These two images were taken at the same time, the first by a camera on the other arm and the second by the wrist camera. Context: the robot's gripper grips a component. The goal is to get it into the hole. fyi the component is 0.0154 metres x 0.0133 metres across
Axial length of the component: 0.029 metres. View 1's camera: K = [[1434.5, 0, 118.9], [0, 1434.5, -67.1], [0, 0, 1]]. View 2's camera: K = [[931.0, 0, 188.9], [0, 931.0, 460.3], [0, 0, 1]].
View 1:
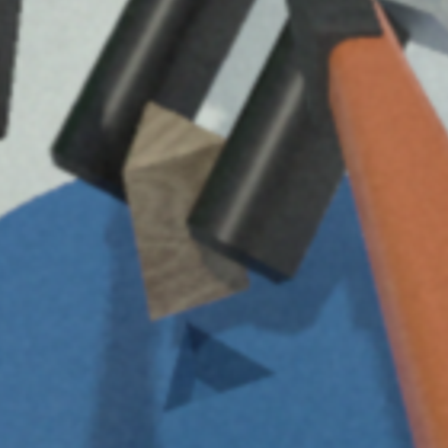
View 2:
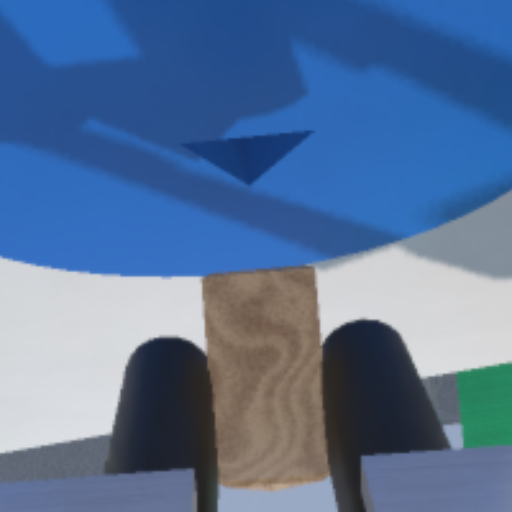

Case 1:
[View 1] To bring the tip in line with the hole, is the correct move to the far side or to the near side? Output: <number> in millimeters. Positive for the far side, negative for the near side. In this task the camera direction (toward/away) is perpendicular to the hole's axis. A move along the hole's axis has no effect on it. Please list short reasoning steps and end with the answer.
View 1: tip at (191, 288), hole at (208, 368)
View 2: tip at (257, 277), hole at (247, 154)
Let g be the gap along the axis, d the offset away from view 1's camera, and s the offset to the right in view 1
s ≈ -0.6 mm
In view 1 it looks 11.6 mm out along the axis: 0.68 g + 0.73 d = 11.6
In view 2 it looks 16.5 mm out along the axis: 0.91 g - 0.29 d - 0.31 s = 16.5
Solving: g = 17.7 mm, d = -0.6 mm
Answer: 0.6
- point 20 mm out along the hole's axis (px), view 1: (193, 273)
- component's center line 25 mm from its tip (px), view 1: (170, 157)
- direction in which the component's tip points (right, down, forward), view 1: [0.14, 0.85, 0.50]
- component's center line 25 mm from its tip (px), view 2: (271, 454)
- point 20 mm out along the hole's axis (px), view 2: (258, 291)
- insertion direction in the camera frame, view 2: [-0.07, -0.99, 0.12]
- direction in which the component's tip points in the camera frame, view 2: [-0.07, -0.99, 0.12]
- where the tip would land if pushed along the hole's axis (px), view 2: (248, 157)
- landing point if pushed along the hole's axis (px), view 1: (205, 372)
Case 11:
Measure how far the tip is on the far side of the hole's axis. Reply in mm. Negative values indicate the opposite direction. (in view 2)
0.9
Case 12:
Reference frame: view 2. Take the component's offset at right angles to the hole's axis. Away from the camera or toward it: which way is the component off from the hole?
away
